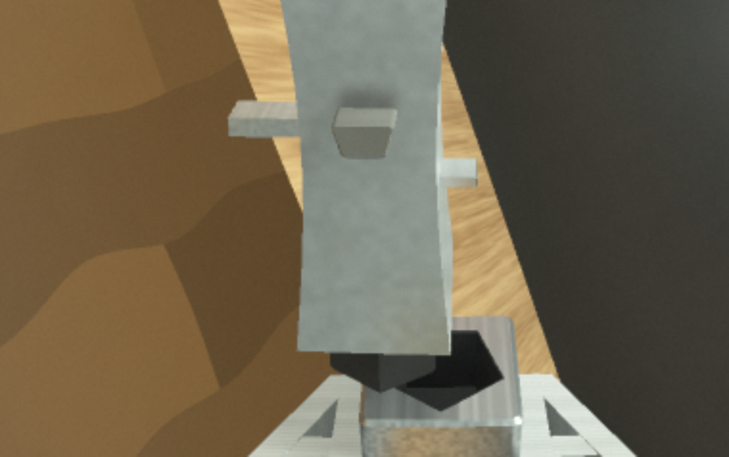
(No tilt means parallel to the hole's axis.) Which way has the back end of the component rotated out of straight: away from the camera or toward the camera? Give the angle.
Away from the camera, 6°
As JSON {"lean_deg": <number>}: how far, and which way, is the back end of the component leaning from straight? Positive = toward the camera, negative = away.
{"lean_deg": -6}
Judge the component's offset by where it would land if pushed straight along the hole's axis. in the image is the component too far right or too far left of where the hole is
too far left
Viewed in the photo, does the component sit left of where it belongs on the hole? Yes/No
Yes
